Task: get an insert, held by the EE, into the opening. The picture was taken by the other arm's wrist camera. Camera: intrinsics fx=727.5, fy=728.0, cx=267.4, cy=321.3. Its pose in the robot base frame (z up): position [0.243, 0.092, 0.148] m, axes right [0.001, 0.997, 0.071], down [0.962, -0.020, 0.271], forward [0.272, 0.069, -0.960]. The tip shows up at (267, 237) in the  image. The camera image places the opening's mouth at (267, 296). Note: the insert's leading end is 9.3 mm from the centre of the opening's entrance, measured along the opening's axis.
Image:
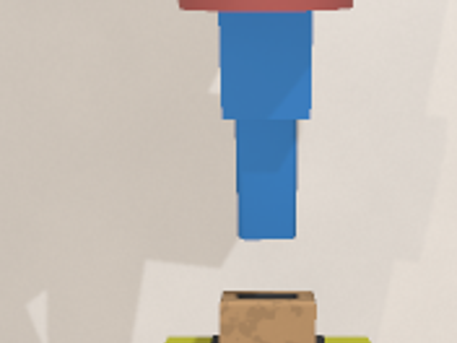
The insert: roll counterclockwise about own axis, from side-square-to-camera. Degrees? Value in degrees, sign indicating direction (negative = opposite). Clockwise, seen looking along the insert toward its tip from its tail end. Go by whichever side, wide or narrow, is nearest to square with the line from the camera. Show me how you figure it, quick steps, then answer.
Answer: Across its tip, its midline runs from (239, 237) to (294, 237)
Square to the camera, that would run from (239, 237) to (294, 237)
So it's rolled about 0°
=> 0
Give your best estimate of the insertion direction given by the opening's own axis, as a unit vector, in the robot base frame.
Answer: [1.00, 0.00, -0.01]
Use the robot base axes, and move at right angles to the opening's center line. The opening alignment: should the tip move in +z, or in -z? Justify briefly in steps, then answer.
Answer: Move right ≈ 0.1 mm, along [0.00, 1.00, 0.07]
Move away from the camera ≈ 2.3 mm, along [-0.01, 0.07, -1.00]
z: 0.1 × 0.07 + 2.3 × -1.0 = -2.3 mm
=> -z
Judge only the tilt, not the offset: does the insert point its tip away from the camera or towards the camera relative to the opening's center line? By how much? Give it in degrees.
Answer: 9° away
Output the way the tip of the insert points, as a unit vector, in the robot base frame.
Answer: [0.98, 0.02, -0.17]
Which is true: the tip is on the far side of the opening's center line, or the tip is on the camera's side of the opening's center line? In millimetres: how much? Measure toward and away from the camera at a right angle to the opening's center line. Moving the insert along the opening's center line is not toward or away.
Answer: 2.3 mm to the camera's side
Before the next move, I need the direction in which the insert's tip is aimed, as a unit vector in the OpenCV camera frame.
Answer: [0.00, 0.90, 0.43]
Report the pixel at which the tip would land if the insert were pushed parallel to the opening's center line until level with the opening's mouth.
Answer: (267, 300)
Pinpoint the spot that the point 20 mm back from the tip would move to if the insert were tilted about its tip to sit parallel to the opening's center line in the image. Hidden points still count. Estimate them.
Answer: (266, 92)
